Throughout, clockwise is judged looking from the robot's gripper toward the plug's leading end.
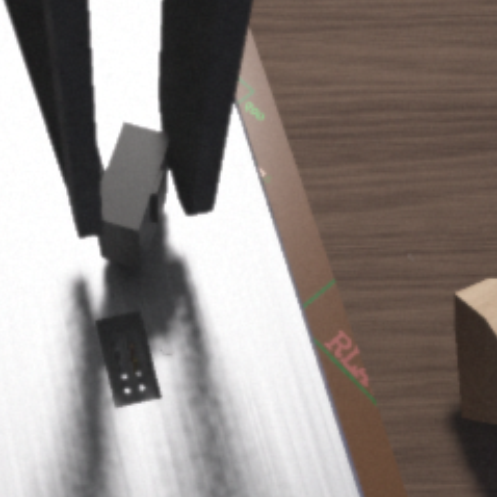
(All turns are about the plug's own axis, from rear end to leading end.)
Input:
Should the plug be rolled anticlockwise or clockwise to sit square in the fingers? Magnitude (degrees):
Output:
31° anticlockwise
